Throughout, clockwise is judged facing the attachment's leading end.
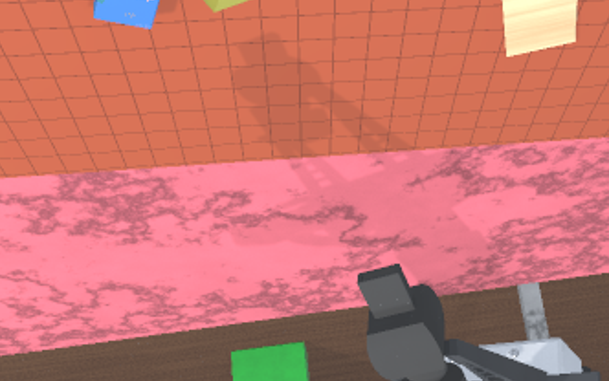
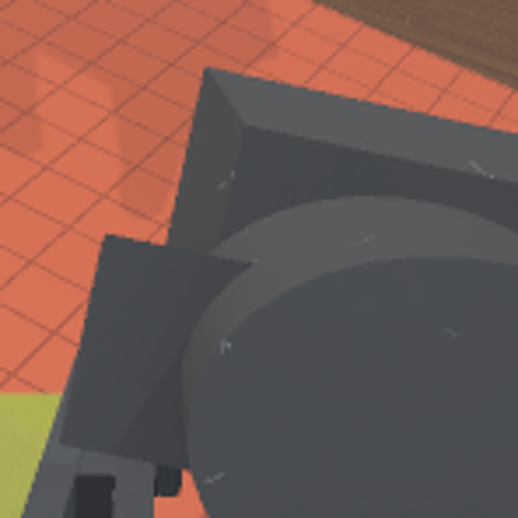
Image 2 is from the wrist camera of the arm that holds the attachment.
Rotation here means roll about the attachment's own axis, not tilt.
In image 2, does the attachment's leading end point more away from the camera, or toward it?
away
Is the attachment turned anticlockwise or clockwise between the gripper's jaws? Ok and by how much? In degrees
anticlockwise, 9 degrees
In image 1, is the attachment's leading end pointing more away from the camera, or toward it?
toward
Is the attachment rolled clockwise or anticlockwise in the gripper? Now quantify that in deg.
anticlockwise, 9 degrees
